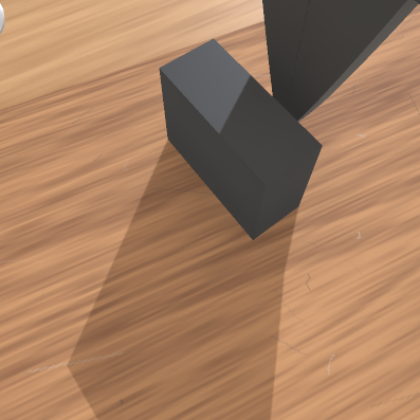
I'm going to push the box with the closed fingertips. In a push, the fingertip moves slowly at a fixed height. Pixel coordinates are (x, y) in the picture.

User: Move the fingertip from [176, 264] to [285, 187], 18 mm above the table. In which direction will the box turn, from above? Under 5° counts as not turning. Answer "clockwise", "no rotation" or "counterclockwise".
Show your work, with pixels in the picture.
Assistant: In the picture, it goes mostly right.
The center of mass is at [233, 142]. Projected to the push's height, it's at [232, 150].
The push's line passes below the center of mass.
Pushing right, below the center of mass, turns it counterclockwise.
Answer: counterclockwise
